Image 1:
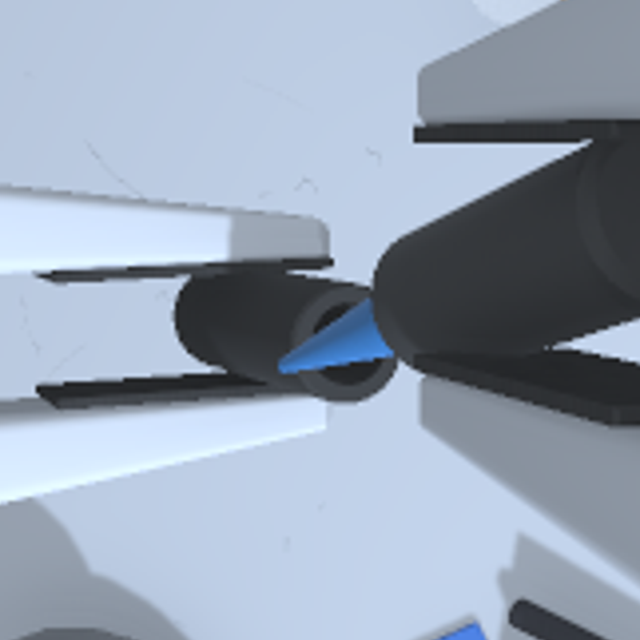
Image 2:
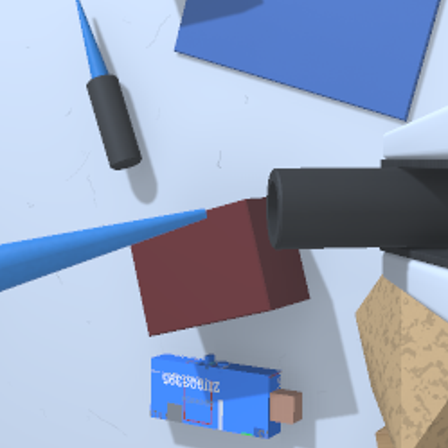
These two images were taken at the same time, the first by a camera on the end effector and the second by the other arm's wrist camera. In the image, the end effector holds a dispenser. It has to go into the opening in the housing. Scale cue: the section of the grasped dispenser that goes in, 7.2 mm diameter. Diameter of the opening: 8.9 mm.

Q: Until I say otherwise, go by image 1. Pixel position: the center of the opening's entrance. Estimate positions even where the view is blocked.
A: (349, 343)

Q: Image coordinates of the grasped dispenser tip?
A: (284, 365)

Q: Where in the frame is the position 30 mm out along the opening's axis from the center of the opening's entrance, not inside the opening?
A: (481, 374)

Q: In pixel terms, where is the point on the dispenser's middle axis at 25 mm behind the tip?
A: (388, 323)

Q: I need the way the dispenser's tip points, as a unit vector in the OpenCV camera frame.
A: [-0.34, 0.26, 0.90]

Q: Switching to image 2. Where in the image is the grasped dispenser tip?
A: (205, 213)

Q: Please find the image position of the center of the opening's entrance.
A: (272, 208)

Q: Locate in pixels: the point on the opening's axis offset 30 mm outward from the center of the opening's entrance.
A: (77, 210)

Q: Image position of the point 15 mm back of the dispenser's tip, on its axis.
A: (100, 241)

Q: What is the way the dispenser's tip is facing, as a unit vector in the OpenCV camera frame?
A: [0.95, -0.24, 0.20]

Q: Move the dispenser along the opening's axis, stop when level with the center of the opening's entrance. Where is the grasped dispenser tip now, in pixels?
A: (287, 212)

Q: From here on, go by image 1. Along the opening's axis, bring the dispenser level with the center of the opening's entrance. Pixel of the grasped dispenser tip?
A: (241, 353)

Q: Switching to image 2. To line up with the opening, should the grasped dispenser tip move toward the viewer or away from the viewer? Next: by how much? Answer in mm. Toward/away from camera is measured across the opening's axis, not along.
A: Away, 12.2 mm

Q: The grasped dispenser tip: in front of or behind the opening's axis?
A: In front

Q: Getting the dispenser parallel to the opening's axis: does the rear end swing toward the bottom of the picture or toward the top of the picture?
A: Up

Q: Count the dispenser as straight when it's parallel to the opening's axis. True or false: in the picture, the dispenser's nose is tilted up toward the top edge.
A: True

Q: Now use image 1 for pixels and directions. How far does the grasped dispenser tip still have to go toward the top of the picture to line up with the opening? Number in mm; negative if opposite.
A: 3.7

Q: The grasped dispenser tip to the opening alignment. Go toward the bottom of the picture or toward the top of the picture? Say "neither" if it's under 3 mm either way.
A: Up
